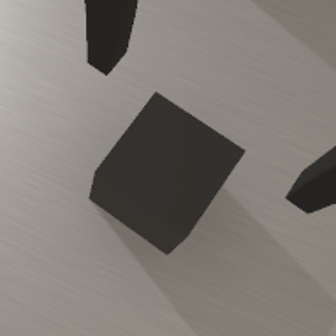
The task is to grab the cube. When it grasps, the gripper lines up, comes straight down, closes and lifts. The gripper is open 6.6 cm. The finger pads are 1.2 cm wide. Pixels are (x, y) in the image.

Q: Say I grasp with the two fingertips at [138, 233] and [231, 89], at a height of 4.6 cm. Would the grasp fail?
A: Yes
